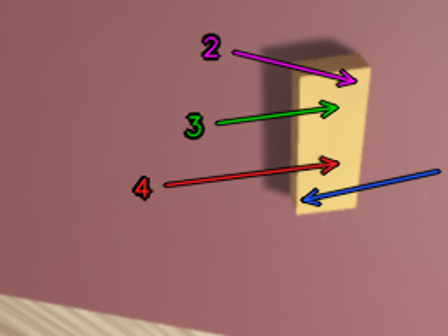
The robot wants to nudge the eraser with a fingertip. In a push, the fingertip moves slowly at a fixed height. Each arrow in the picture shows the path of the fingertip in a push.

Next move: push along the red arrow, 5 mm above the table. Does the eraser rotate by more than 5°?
Yes
